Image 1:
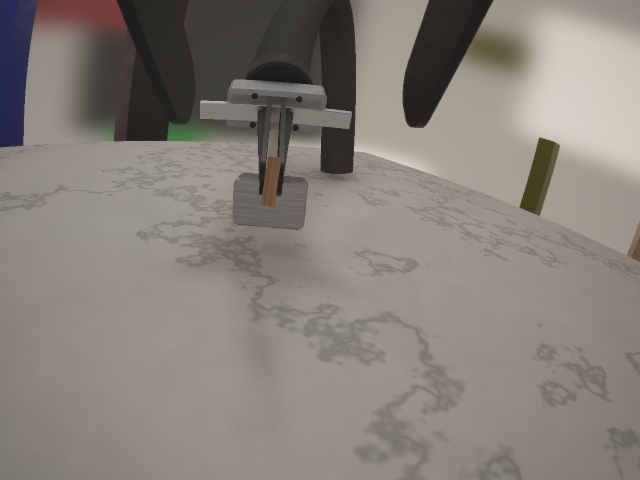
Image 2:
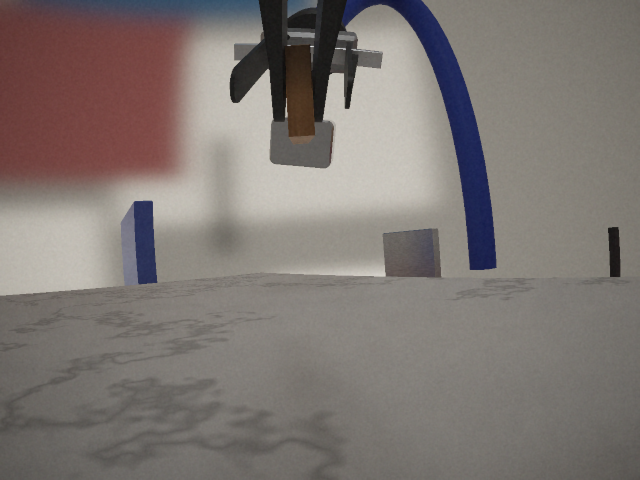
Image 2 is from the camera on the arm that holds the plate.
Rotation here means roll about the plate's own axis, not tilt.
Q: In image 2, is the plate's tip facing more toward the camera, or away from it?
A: Away

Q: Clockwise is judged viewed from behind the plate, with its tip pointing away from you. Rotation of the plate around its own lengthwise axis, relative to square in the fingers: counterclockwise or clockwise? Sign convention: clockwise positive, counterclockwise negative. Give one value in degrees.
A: -5
